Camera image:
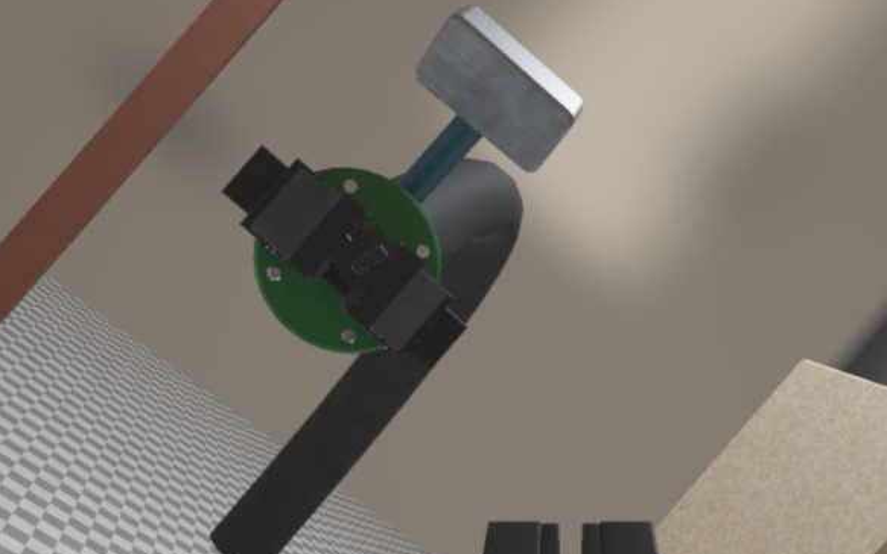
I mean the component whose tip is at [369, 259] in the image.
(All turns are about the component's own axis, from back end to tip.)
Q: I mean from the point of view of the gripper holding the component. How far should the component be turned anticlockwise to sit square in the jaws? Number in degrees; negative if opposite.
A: -16
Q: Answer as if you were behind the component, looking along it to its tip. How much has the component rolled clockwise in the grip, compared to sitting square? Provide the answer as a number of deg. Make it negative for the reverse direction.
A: -16
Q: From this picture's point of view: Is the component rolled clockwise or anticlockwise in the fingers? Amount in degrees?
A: Clockwise, 16 degrees
